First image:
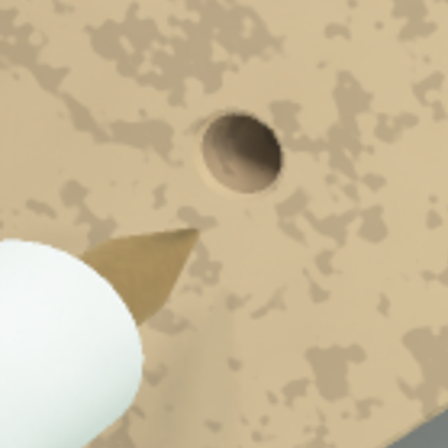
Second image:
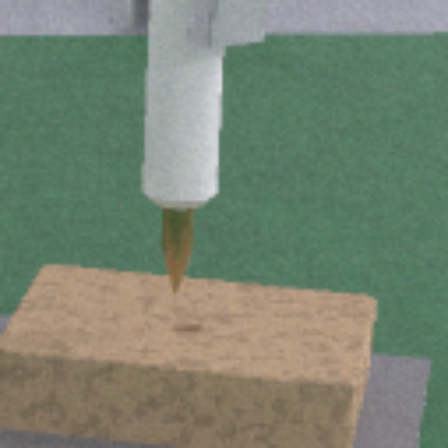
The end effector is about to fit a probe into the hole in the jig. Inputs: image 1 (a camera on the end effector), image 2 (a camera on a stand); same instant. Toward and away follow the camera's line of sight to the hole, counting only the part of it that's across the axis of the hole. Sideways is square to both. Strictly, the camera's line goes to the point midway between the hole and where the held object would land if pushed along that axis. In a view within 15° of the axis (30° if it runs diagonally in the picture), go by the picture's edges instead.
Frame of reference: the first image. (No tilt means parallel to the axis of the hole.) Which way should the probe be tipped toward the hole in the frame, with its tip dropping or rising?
dropping
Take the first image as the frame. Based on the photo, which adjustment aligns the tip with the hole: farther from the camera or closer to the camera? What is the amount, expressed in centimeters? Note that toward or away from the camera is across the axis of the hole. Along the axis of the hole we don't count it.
Closer, 0.2 cm
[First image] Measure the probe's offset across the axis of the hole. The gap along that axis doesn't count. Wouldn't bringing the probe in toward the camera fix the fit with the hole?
Yes
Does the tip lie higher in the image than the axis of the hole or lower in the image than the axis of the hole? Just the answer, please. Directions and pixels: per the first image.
Lower
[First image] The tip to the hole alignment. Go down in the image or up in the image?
Up
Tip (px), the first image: (193, 233)
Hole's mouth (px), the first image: (238, 155)
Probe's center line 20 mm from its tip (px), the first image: (28, 346)
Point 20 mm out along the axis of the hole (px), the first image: (85, 229)
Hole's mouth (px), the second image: (184, 327)
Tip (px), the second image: (175, 291)
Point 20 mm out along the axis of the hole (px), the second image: (194, 222)
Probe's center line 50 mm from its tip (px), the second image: (186, 22)
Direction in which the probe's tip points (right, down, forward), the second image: [0.01, 0.88, 0.47]
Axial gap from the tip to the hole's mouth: 0.8 cm
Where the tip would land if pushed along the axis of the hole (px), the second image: (171, 331)
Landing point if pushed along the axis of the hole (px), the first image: (245, 204)
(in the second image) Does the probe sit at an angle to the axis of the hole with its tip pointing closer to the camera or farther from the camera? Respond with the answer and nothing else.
Farther
